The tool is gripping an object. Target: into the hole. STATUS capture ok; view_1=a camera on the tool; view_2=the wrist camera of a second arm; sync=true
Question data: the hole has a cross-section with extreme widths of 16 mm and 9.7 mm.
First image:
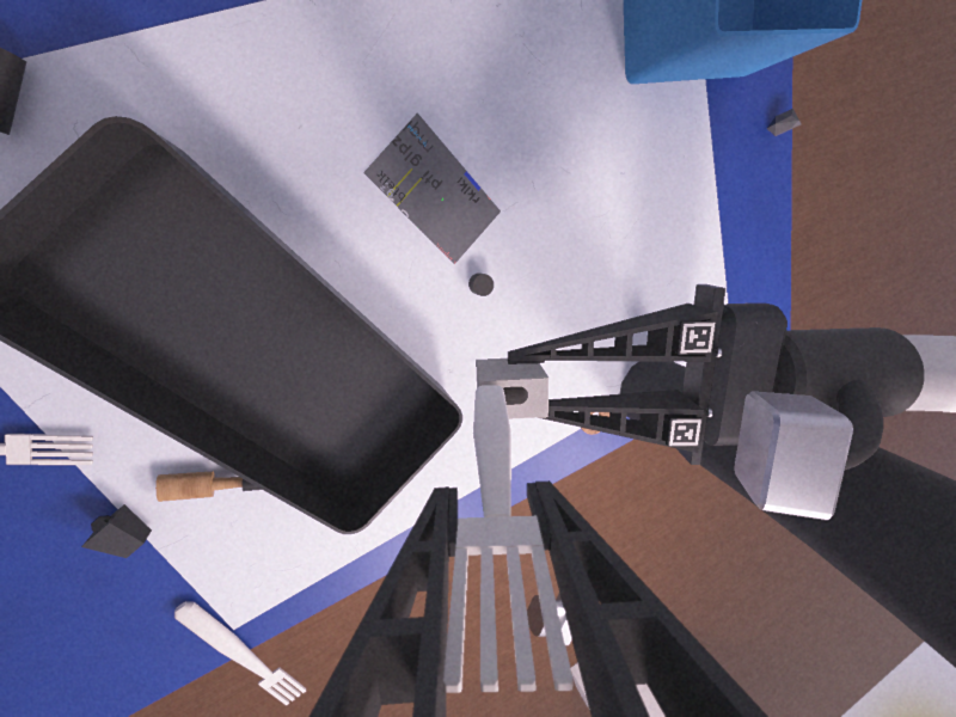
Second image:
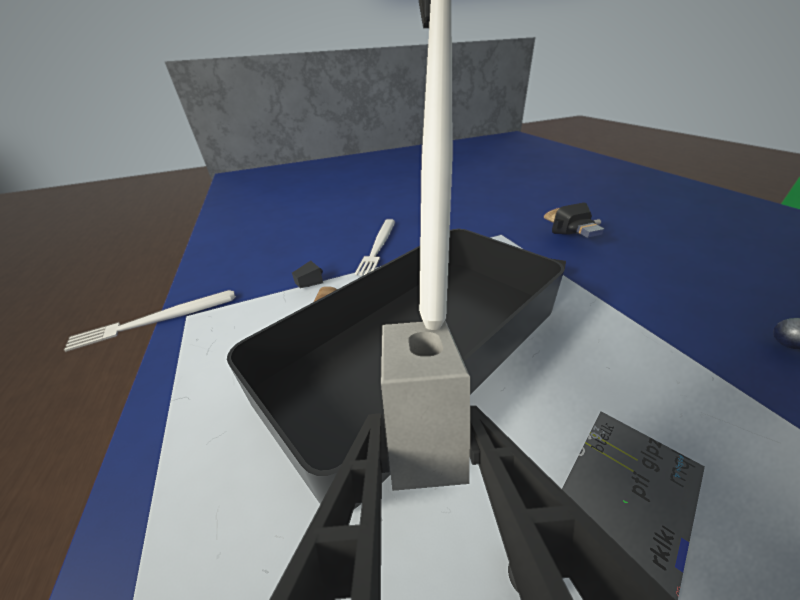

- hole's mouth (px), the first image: (512, 395)
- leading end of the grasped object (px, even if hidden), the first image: (489, 390)
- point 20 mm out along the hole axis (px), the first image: (518, 412)
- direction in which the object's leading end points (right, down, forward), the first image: [0.01, -0.22, 0.98]
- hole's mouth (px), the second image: (425, 343)
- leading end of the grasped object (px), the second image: (432, 325)
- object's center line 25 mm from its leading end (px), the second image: (434, 249)
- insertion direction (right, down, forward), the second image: [0.07, 0.94, 0.34]
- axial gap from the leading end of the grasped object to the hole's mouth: 0.05 cm
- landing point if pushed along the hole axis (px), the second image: (432, 326)
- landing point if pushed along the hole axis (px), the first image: (489, 390)
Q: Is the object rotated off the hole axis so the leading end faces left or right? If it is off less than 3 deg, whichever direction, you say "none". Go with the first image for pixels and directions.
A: none
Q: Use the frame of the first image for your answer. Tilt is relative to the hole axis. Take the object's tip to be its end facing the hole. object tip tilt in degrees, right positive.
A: 2.1
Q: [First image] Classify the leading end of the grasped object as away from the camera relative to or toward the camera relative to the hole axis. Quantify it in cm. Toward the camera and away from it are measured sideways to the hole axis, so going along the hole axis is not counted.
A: 0.62 cm toward
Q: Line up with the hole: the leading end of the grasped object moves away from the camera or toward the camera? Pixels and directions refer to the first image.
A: away
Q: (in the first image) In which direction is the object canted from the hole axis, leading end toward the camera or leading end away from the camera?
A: away
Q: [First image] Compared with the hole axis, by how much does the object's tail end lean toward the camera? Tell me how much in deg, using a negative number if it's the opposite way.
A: +4.6
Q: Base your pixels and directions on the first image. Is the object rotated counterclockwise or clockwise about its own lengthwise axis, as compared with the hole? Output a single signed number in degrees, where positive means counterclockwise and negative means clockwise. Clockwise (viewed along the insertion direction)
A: 0.0
